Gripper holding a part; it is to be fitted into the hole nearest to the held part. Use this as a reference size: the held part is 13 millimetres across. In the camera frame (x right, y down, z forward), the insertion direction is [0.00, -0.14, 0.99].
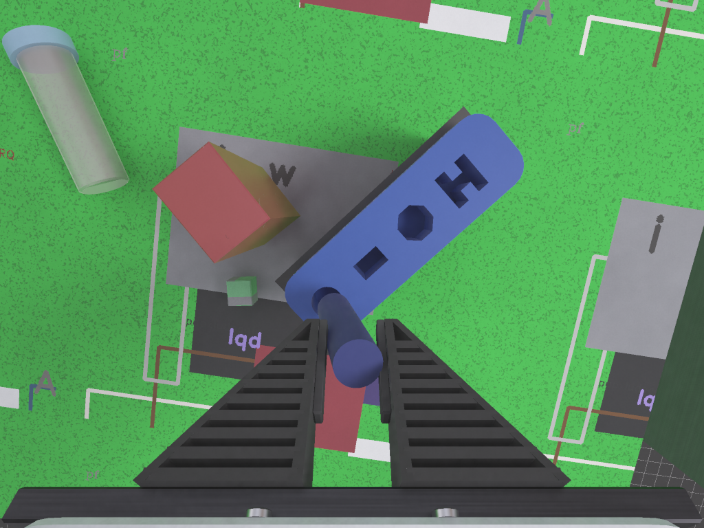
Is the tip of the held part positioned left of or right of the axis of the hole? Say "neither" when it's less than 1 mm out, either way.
Right
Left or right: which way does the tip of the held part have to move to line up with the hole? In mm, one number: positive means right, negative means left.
-3
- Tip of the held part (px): (333, 309)
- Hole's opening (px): (327, 302)
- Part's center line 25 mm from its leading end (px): (342, 328)
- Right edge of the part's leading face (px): (350, 308)
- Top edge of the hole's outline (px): (327, 286)
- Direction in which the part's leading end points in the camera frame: [-0.16, -0.14, 0.98]
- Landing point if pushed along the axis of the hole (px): (335, 302)
